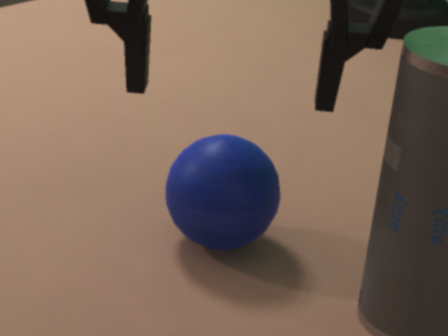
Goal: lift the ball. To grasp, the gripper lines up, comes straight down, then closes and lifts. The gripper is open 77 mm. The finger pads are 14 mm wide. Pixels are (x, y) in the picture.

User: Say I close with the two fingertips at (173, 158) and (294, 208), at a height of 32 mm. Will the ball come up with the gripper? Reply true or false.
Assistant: true
